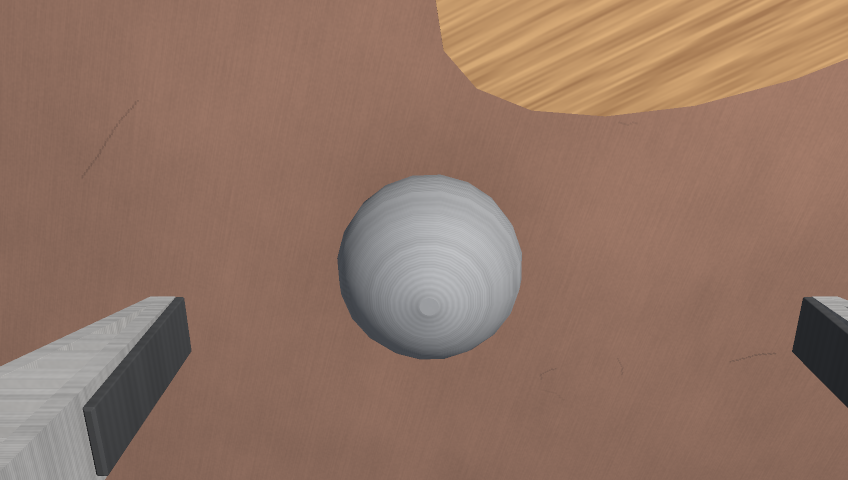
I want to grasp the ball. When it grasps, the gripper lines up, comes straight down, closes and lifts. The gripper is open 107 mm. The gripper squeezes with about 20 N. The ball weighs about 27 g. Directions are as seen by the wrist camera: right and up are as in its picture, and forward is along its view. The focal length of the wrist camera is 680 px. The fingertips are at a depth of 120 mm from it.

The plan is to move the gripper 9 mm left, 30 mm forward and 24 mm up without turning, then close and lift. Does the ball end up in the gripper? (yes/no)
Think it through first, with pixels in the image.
Open fingertips: [193, 201] and [679, 200]
Their height above the table: 30 mm
Way in: clear.
The fingers overlap it by 9 mm from their tips.
They meet a corner or a slope.
That's too steep for friction to hold.
Answer: no

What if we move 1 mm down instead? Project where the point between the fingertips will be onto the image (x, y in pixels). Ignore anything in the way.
[488, 330]

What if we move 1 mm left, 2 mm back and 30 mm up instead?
[484, 155]
